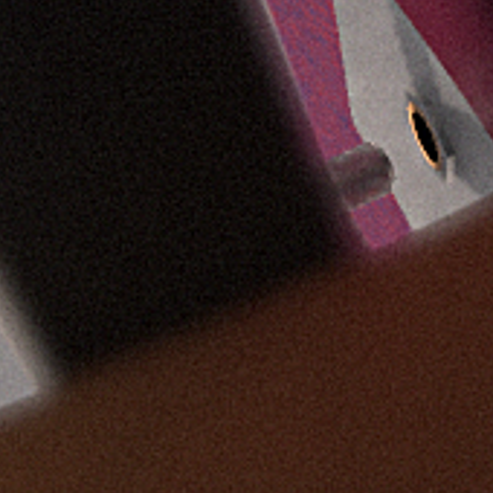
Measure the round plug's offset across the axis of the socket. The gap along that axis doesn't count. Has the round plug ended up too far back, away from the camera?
No
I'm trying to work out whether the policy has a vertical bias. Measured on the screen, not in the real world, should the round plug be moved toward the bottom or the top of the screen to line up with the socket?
Top
